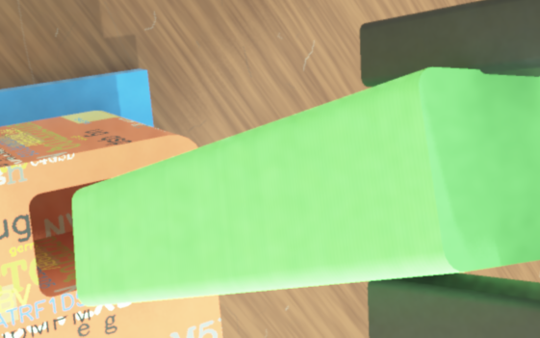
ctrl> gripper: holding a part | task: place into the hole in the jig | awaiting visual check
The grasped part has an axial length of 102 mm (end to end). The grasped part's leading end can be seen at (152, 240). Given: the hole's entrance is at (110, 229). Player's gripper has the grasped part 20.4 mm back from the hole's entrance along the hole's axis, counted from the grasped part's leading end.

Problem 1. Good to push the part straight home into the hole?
No. Swing the part's tail end 7.3 degrees to the left and 17.1 degrees toward the bottom of the picture, pivoting on its tip. Roll it 9.8 degrees anticlockwise, as seen from its tail end. Move the part 2.5 mm to the left and 1.9 mm toward the bottom of the picture. Then slide it straight in.

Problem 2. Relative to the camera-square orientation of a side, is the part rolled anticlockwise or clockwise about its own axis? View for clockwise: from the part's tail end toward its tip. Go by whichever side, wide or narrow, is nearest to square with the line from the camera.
clockwise

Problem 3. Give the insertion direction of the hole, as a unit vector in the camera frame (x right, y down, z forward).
[-0.53, -0.05, 0.85]

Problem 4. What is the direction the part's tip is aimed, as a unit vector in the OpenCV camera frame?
[-0.61, 0.25, 0.75]

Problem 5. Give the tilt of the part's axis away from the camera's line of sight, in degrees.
27.4

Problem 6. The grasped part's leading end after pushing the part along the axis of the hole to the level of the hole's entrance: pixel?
(120, 220)
